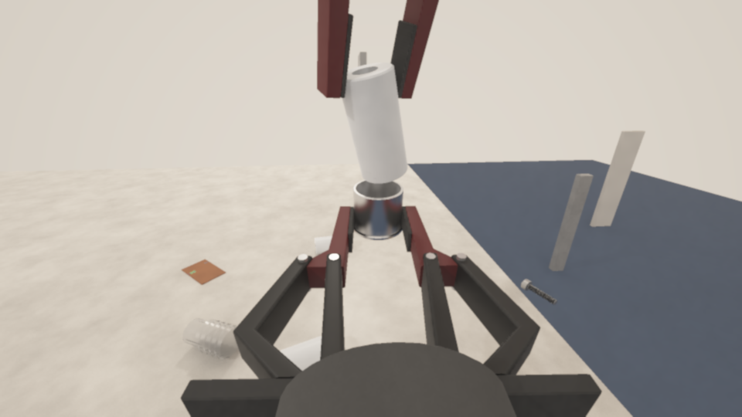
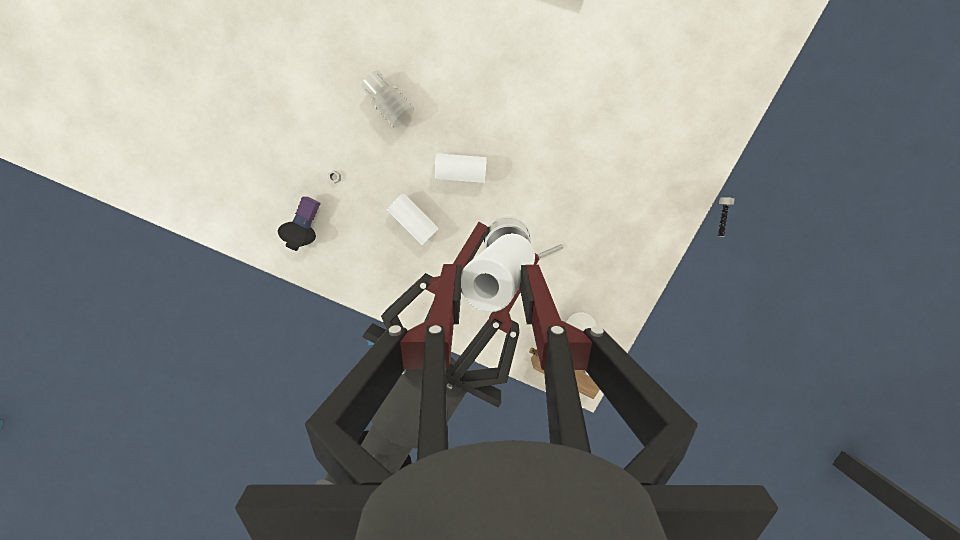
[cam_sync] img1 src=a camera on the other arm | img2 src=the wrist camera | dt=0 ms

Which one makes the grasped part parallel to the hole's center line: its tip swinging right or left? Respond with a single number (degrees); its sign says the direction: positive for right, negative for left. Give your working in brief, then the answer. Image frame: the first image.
Tip at (384, 170)
50 mm back along its center line: (368, 87)
If it were straight, that would be at (386, 82)
The difference has a component of 18.2 px left
At about 1.9 px/mm, that's 18.2 / 1.9 = 9.6 mm
Its back end leans asin(9.6 / 50) = 11° that way, so its tip points right
Answer: -11
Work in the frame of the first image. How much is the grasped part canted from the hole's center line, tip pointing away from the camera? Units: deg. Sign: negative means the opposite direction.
9
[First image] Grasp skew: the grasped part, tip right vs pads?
yes
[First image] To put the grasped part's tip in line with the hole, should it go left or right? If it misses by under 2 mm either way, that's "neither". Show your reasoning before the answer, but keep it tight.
Tip at (384, 170), hole at (378, 187)
Gap along the axis ≈ 12.2 mm
Pushed straight in, it lands at (384, 188)
Its miss has a component of 5.8 px right
Scale that way ≈ 1.56 px/mm
Offset = 5.8 / 1.56 = 3.7 mm
Answer: left
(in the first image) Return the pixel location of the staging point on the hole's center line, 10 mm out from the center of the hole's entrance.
(378, 173)
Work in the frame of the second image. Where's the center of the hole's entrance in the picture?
(507, 248)
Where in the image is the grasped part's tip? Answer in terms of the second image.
(512, 255)
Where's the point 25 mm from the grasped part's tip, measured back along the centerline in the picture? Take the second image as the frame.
(502, 266)
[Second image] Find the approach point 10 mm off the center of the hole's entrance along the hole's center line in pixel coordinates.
(507, 251)
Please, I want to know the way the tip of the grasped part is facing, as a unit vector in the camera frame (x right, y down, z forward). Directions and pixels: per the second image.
[0.31, -0.30, 0.90]
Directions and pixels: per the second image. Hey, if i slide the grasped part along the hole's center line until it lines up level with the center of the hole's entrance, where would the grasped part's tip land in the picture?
(512, 251)
